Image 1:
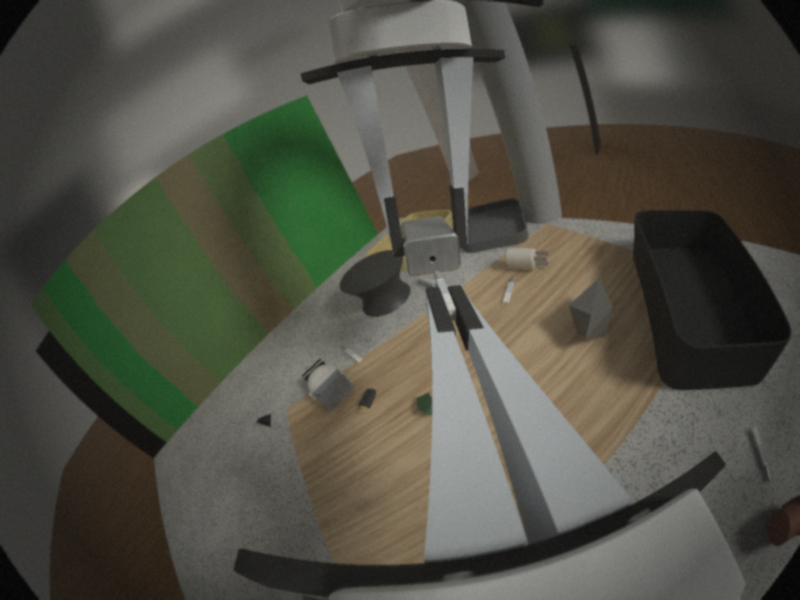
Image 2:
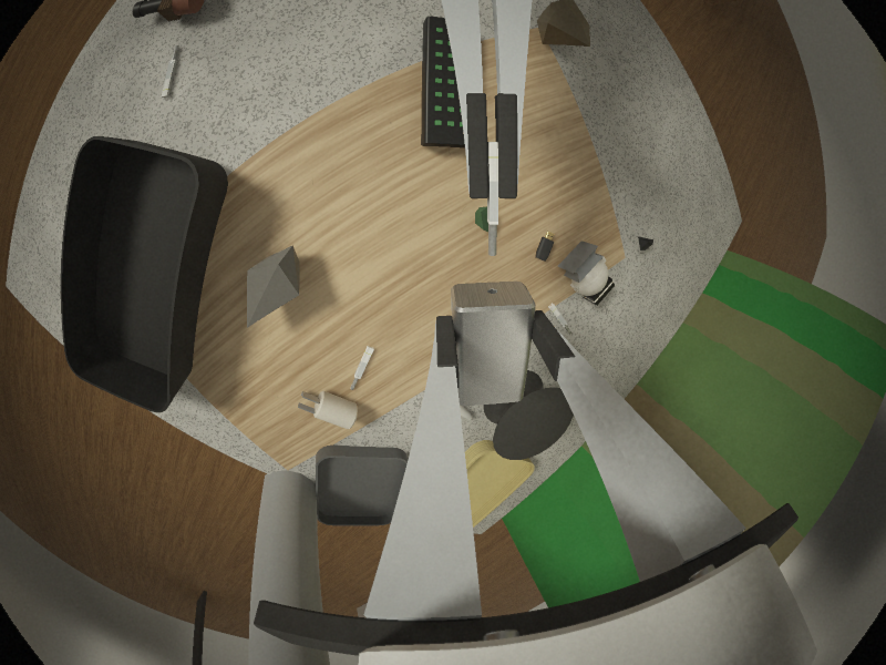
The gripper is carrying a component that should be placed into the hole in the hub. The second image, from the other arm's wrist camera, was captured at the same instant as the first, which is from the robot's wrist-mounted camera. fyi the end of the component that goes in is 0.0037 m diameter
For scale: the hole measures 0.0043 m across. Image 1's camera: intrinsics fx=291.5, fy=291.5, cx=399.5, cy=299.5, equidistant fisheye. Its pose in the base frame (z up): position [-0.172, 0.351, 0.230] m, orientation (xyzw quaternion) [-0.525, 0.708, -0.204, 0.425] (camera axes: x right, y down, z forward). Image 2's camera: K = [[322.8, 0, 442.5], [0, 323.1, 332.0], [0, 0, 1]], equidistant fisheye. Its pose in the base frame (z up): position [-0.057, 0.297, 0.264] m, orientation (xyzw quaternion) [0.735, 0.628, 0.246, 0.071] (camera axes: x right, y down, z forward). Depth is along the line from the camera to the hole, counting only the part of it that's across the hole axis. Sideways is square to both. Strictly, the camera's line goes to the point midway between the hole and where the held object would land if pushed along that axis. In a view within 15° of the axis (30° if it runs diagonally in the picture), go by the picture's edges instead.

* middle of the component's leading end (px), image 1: [436, 273]
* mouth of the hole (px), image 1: [432, 259]
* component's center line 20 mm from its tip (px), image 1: [441, 288]
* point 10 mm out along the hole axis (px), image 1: [434, 264]
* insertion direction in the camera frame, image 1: [-0.03, -0.47, 0.88]
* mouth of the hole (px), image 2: [492, 291]
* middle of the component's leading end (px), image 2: [492, 254]
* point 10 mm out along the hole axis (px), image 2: [492, 270]
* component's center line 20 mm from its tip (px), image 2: [492, 209]
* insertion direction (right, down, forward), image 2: [0.05, 0.82, 0.56]
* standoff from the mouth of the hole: 16.2 mm
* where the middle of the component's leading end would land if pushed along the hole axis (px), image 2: [491, 287]
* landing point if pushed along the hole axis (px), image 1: [432, 264]
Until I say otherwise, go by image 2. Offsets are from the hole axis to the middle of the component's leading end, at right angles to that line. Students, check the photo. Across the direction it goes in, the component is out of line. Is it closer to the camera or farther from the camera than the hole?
Farther
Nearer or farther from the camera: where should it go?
nearer
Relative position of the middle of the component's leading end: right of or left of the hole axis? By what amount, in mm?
0.4 mm left
